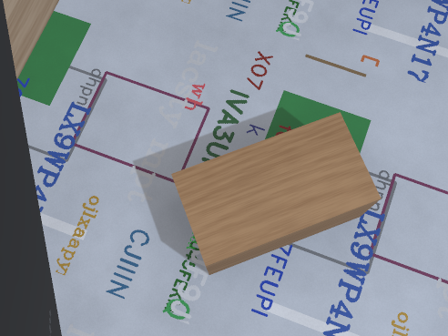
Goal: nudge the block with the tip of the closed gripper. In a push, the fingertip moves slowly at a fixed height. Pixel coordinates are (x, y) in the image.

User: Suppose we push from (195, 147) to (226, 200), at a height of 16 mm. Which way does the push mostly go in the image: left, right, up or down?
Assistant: down

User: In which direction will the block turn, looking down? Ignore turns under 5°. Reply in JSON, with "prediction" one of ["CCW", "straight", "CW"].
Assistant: {"prediction": "CCW"}
